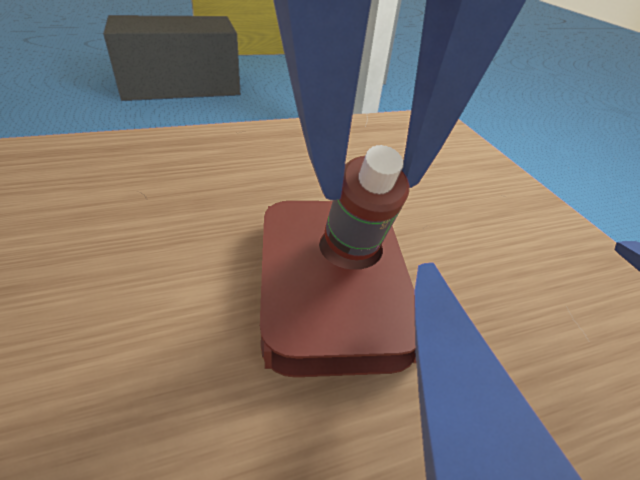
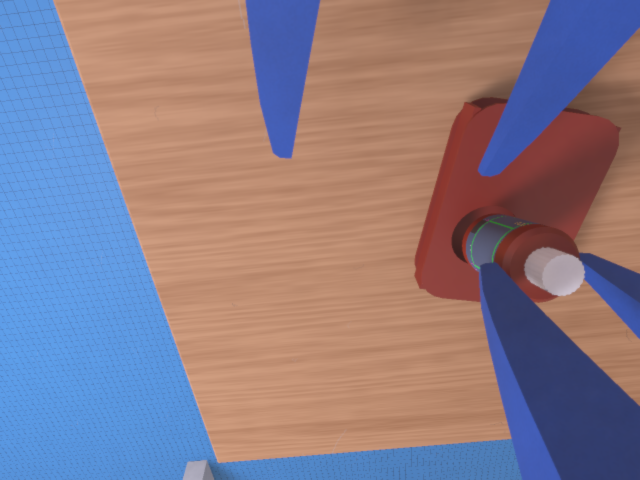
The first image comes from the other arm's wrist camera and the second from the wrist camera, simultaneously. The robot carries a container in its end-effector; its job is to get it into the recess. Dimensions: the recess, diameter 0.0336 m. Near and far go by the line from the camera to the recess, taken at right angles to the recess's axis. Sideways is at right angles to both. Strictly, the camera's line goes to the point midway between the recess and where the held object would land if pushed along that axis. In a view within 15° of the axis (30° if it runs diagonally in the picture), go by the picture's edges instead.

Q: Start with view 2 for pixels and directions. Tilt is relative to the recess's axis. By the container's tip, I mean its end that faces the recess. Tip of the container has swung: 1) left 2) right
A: 1
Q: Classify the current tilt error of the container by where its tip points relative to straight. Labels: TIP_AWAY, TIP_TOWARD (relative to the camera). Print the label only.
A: TIP_AWAY
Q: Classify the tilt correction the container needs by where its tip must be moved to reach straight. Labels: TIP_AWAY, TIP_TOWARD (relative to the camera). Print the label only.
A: TIP_TOWARD
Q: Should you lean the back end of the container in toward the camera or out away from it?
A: away
